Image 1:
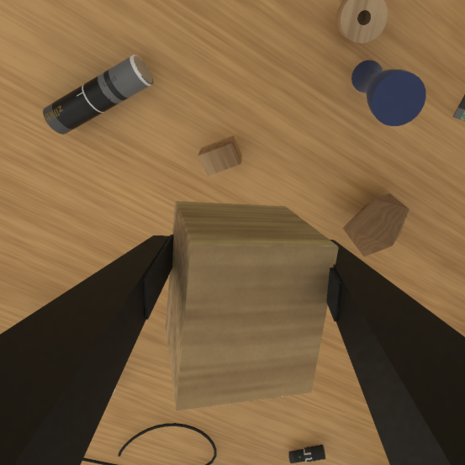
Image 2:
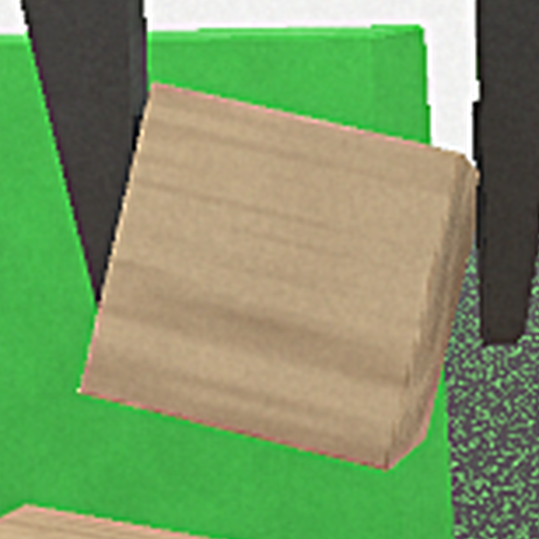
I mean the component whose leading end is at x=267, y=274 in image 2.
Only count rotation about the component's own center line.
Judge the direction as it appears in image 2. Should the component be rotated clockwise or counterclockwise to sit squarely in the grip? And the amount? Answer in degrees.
16 deg counterclockwise
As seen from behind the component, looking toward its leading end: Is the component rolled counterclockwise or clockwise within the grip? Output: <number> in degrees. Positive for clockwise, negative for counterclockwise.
-16
